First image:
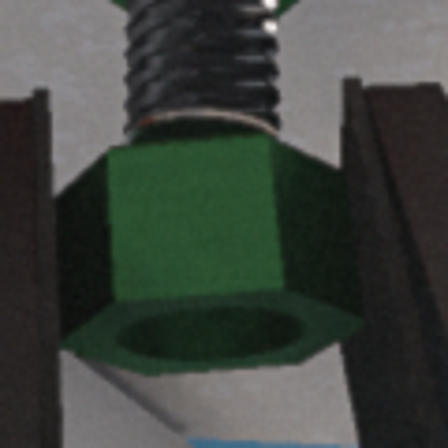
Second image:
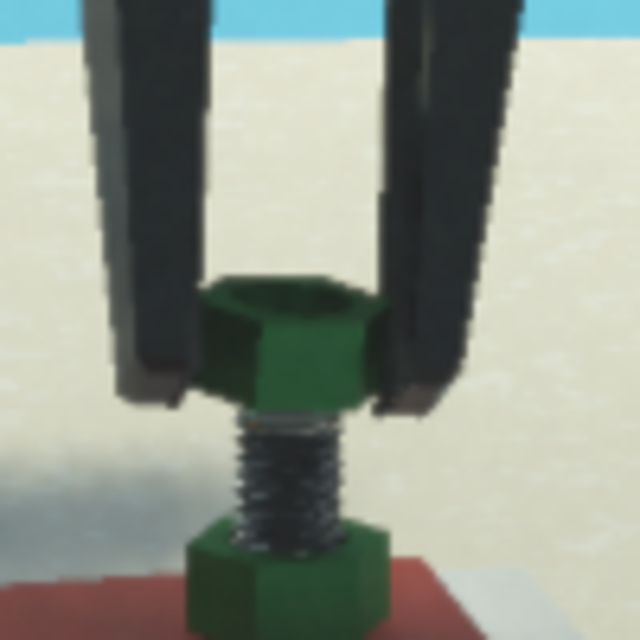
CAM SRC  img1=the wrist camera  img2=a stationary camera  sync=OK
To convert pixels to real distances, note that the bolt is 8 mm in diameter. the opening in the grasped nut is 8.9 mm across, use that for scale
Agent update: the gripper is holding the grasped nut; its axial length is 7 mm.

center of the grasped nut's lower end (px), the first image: [199, 182]
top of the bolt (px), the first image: [203, 149]
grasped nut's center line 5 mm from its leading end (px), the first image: [208, 293]
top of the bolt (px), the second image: [289, 412]
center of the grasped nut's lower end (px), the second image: [285, 389]
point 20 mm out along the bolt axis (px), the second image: [289, 141]
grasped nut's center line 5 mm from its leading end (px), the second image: [291, 322]
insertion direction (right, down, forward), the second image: [-0.04, 0.98, 0.22]
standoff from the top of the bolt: 2 mm
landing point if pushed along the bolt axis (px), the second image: [285, 411]
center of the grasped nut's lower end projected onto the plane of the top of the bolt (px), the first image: [198, 147]

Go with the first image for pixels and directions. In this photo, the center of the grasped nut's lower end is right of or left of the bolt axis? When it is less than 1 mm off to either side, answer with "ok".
ok

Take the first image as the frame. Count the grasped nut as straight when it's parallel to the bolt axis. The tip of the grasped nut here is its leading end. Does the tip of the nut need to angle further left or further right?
Further right

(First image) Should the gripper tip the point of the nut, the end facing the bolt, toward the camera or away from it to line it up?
Away from it

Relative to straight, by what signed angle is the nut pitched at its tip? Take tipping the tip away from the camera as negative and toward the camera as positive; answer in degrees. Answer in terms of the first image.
+2°
